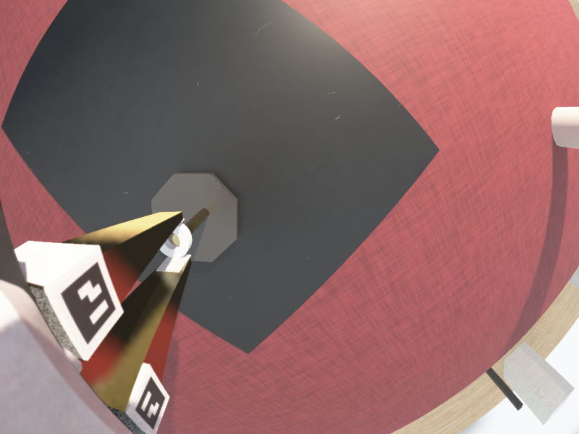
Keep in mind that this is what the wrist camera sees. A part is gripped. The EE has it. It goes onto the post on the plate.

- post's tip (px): (178, 239)
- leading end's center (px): (175, 236)
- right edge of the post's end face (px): (184, 239)
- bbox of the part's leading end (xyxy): [159, 219, 192, 253]
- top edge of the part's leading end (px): (172, 219)
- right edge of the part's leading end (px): (192, 237)
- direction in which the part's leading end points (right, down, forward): [0.00, -0.32, 0.95]
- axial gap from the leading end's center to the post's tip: 11 mm
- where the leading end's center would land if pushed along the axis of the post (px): (182, 229)

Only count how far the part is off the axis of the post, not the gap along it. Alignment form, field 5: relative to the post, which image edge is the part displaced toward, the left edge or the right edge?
Right edge

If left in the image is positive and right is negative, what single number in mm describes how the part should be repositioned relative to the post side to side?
+3 mm

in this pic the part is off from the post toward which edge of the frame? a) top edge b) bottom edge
a

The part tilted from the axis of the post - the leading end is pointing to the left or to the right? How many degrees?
right, 4°
